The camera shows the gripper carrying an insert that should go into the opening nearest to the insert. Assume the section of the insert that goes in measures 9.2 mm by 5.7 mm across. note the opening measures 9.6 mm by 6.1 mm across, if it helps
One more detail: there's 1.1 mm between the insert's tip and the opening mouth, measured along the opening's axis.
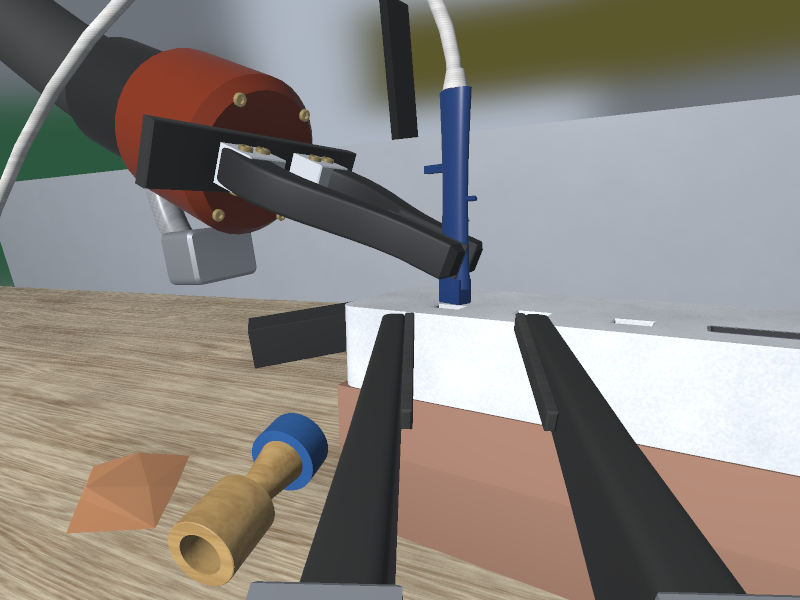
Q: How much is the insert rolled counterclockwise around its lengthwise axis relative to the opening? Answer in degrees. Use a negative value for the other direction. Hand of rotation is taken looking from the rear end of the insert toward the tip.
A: -18
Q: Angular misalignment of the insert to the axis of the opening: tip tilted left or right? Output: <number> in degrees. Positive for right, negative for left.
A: 0
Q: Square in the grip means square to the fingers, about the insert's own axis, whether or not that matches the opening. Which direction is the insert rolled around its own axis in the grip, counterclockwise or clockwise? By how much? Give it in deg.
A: Clockwise, 17°
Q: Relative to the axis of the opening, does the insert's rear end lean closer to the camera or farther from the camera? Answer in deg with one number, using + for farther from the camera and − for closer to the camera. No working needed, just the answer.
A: 0
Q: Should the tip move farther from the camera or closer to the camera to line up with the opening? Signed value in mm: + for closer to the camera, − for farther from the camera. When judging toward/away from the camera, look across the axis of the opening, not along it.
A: 1
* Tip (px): x=454, y=302
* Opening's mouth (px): x=447, y=306
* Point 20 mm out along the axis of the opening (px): x=447, y=246
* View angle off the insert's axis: 80°
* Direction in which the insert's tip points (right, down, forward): [0.02, 0.99, 0.16]
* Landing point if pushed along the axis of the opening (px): x=454, y=305
